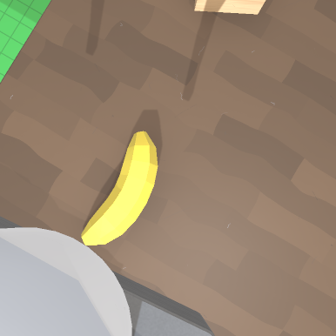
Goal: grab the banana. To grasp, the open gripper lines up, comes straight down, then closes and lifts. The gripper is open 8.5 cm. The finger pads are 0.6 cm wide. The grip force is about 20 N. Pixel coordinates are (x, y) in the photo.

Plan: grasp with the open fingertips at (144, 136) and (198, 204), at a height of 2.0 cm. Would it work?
No
